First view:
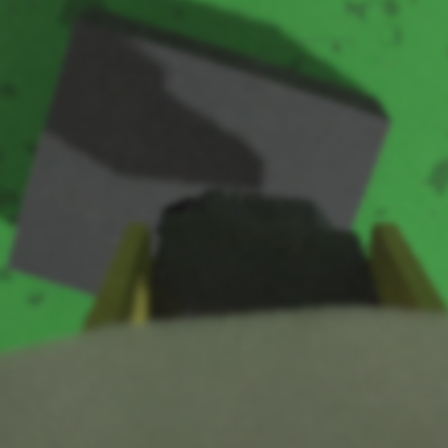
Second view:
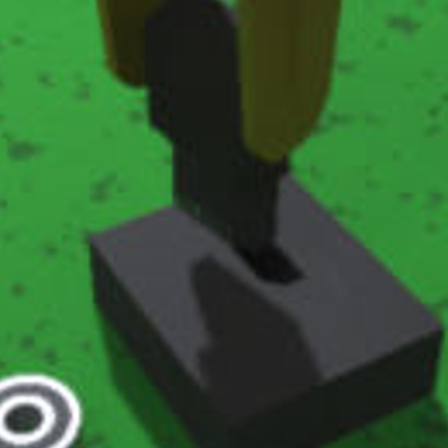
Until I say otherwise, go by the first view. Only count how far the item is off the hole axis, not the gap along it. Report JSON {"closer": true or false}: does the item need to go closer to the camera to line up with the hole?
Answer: {"closer": false}
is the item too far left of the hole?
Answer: no
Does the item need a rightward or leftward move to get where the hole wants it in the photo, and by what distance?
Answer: Leftward, 4 mm
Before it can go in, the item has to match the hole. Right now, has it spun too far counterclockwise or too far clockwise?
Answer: counterclockwise
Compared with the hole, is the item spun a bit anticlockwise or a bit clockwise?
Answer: anticlockwise
